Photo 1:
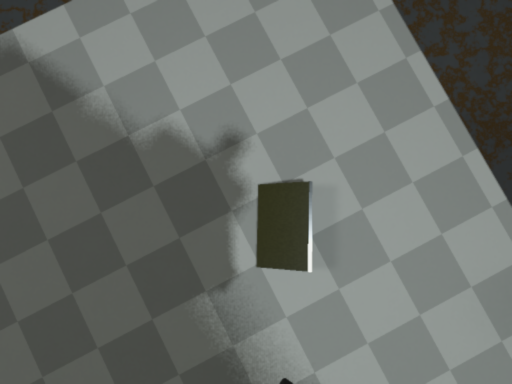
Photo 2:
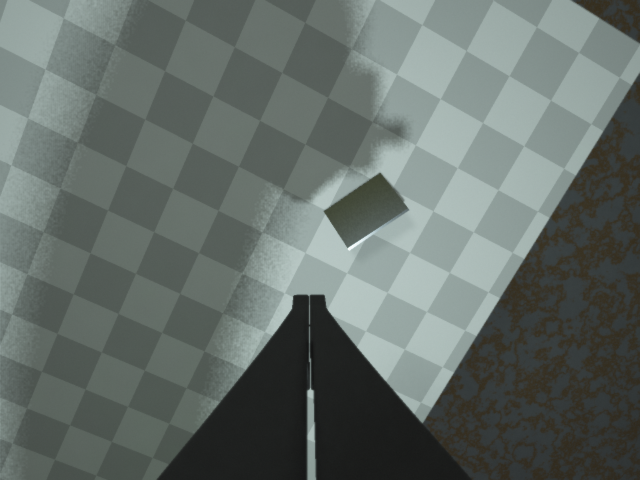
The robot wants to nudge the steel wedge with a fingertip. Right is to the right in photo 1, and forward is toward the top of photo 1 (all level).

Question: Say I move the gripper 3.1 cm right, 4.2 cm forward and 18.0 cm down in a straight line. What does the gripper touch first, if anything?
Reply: The steel wedge
